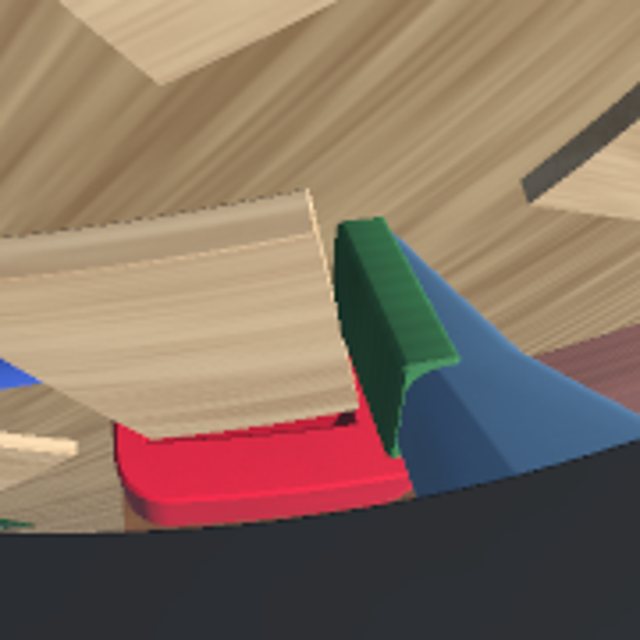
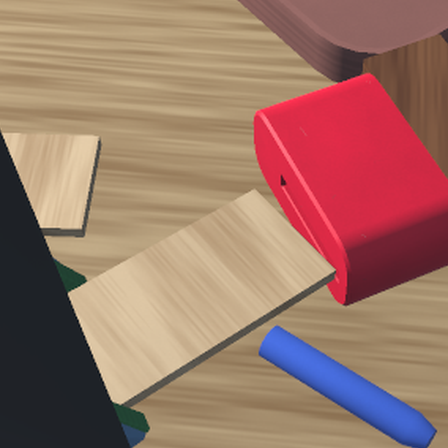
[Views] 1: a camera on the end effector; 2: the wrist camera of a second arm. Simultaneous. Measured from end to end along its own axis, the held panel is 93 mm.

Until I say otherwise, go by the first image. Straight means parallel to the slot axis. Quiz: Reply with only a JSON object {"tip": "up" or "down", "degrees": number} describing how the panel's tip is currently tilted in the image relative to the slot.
{"tip": "up", "degrees": 4.9}
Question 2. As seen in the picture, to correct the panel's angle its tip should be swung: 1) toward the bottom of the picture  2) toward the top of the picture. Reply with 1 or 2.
1
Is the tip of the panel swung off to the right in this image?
Yes.
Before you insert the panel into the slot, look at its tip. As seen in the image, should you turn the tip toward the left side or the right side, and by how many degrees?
The left side, 13.5 degrees
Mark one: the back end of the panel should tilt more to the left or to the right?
right
